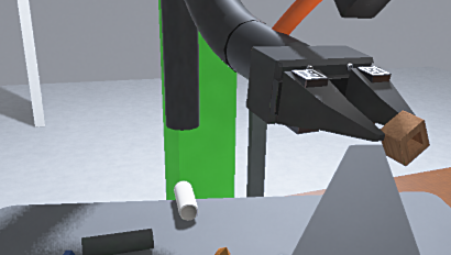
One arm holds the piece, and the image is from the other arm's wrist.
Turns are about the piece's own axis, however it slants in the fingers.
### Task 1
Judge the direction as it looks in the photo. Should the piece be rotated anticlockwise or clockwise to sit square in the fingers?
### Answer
Clockwise
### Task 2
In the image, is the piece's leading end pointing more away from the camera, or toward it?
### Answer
Toward
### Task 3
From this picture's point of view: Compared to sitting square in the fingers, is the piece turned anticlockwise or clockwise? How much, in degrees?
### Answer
32° anticlockwise
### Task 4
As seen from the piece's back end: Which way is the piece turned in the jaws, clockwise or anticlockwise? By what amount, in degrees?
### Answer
32° clockwise
